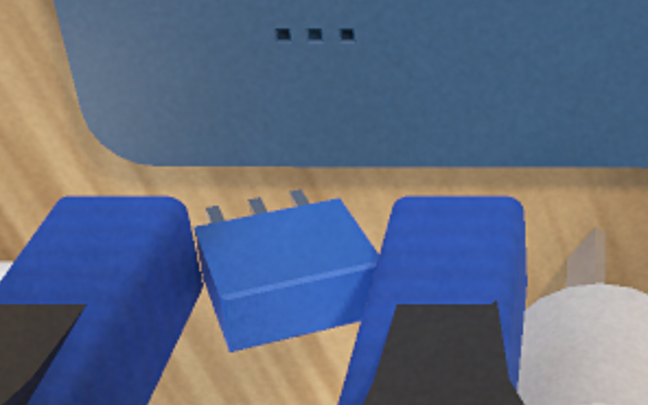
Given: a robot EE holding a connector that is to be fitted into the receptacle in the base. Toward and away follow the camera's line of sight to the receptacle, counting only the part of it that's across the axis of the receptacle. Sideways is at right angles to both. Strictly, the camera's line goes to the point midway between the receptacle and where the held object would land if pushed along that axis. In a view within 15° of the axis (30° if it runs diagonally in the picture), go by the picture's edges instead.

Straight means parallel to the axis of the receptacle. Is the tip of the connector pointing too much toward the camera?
No
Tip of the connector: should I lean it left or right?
Right.
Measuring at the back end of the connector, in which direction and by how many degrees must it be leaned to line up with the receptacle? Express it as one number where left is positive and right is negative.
+17.1°
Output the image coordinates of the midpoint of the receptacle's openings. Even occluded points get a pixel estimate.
[314, 35]
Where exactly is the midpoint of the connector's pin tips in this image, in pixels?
[254, 203]
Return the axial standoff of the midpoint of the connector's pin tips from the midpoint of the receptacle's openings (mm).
34.4
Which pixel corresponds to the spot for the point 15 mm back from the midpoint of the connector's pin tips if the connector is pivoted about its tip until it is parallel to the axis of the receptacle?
[205, 311]
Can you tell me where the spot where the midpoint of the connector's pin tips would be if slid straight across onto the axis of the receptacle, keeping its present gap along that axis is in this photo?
[232, 203]
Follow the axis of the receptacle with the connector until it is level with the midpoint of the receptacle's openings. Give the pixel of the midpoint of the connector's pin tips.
[331, 36]
